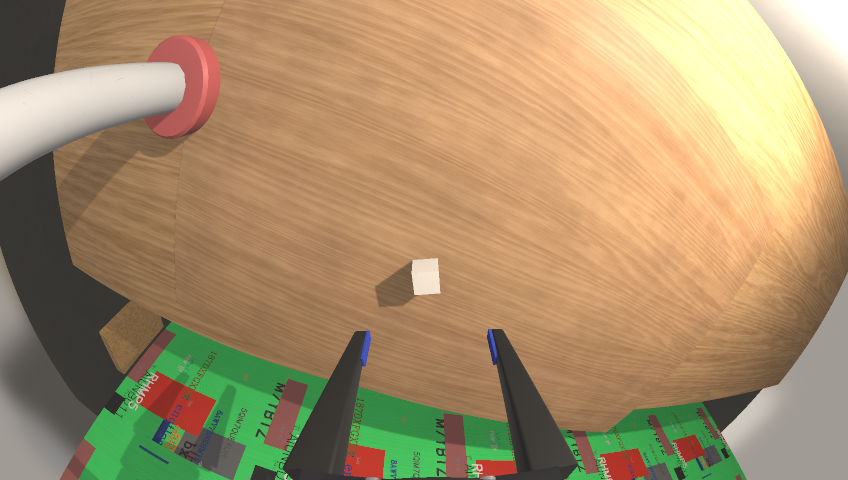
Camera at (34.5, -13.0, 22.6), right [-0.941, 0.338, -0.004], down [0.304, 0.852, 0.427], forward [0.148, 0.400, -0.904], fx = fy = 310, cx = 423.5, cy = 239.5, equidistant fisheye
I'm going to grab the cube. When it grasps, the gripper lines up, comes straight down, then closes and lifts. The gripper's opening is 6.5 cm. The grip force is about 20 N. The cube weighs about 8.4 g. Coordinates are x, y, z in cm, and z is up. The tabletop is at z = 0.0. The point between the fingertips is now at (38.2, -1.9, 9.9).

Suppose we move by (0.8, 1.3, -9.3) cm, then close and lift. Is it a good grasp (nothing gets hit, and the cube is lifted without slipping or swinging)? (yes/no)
yes

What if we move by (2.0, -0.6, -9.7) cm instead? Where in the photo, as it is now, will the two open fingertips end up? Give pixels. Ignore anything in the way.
(363, 254) and (442, 253)

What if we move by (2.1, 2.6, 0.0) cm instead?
(358, 370) and (463, 370)

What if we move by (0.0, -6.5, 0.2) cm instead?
(312, 236) and (454, 234)

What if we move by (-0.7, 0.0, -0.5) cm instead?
(382, 326) and (497, 323)
